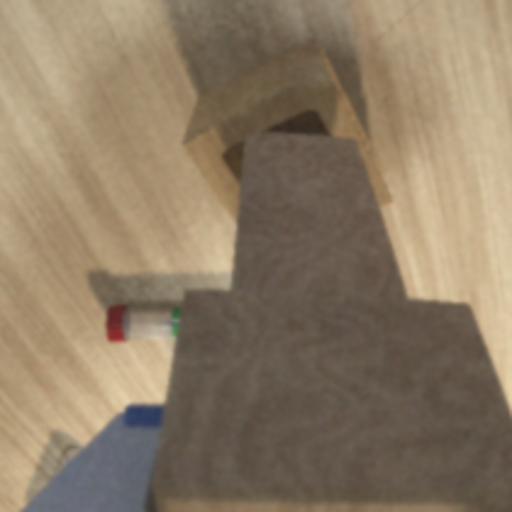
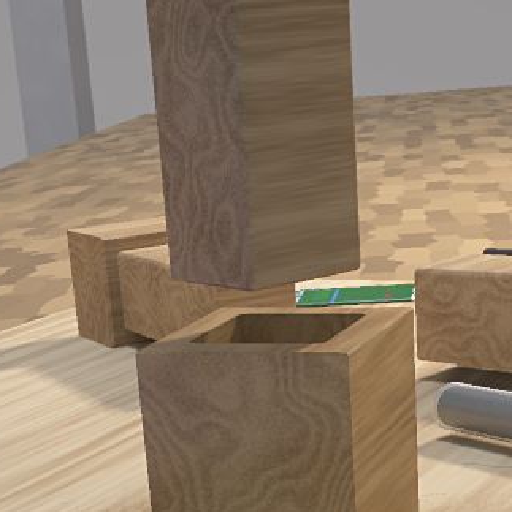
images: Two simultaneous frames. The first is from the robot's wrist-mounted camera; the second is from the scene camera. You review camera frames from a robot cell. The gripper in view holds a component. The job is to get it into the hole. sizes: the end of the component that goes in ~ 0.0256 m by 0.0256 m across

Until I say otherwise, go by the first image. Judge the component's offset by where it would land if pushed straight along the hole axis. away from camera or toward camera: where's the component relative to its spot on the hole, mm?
toward camera, 1.0 mm

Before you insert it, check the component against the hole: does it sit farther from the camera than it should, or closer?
Closer

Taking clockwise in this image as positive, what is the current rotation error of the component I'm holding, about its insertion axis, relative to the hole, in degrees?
+30.7°

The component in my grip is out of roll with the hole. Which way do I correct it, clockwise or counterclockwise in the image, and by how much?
Counterclockwise, by 30.7°.

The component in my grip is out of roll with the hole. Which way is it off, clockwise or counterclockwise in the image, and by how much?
Clockwise, by 30.7°.

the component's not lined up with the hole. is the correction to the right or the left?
to the left

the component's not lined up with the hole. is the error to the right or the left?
to the right
